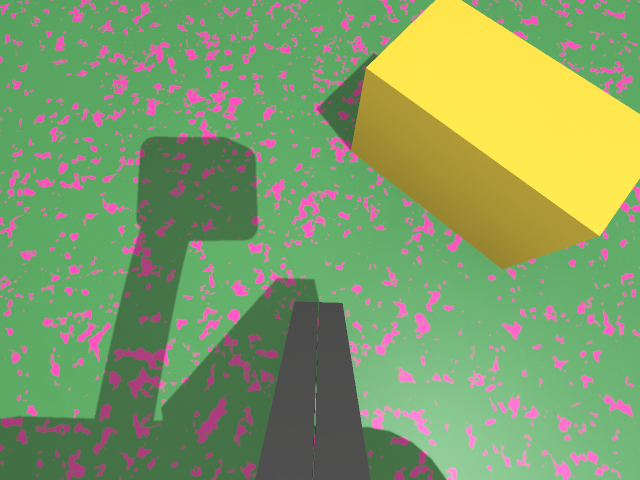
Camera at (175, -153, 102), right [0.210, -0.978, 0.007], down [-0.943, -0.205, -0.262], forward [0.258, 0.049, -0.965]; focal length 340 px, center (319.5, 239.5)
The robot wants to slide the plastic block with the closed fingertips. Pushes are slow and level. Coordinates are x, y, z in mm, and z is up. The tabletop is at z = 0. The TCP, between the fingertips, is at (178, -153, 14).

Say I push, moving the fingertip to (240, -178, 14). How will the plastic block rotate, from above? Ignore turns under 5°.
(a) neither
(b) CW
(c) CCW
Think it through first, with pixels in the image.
The push goes from (317, 322) to (446, 126).
In the image, it goes mostly up.
The center of mass is at (476, 144). Projected to the push's height, it's at (470, 151).
The push's line passes left of the center of mass.
Pushing up, left of the center of mass, turns it clockwise.
Answer: b

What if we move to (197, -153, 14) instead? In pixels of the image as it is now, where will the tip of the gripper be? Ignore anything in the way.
(333, 248)

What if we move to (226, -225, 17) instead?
(620, 198)

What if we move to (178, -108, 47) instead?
(48, 257)

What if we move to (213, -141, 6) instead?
(305, 198)

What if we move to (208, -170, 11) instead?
(398, 228)

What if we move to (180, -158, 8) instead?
(338, 318)
